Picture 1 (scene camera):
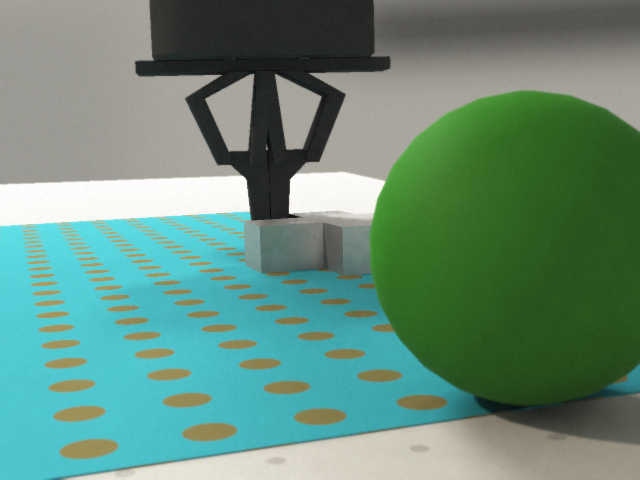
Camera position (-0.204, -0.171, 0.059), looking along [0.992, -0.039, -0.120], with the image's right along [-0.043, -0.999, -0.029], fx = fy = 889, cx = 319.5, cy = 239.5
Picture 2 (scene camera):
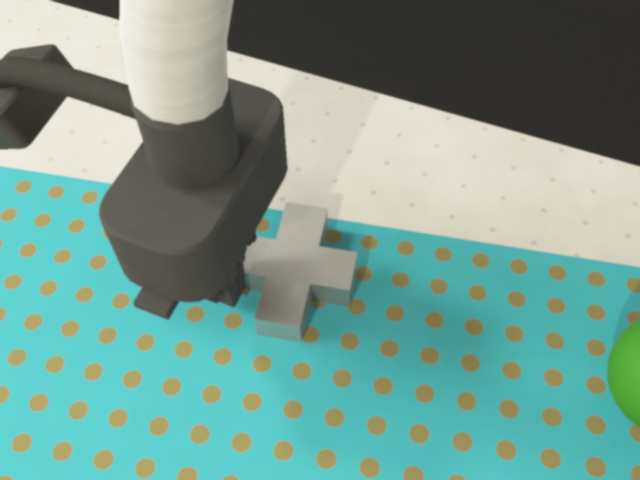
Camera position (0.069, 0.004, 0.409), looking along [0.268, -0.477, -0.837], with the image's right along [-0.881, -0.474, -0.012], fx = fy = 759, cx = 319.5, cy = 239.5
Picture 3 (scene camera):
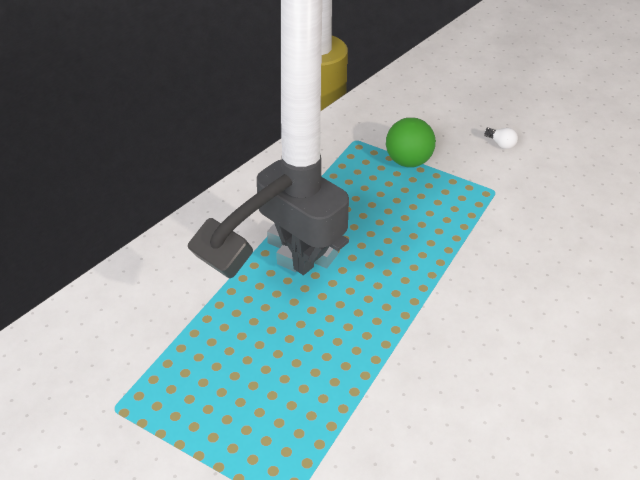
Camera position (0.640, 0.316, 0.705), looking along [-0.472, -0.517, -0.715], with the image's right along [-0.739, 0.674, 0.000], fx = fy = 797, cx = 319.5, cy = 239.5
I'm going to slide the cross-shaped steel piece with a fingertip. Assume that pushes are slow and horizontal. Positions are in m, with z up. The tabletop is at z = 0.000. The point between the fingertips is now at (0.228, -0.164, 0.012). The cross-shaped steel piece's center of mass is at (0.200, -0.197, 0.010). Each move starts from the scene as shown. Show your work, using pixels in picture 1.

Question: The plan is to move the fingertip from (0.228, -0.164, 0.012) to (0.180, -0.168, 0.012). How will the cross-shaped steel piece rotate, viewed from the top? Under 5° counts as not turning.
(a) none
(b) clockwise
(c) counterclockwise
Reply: Center of mass: (340, 240)
Path: (269, 231) to (278, 243)
Looking along the push, its line passes 0.030 m right of the center of mass.
Pushing on the right turns it counterclockwise.
Answer: c

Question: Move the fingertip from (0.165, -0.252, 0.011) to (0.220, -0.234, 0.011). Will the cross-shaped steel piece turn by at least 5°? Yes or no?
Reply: Center of mass: (340, 240)
Path: (476, 244) to (416, 231)
Looking along the push, its line passes 0.042 m right of the center of mass.
Pushing on the right turns it counterclockwise.
Answer: Yes
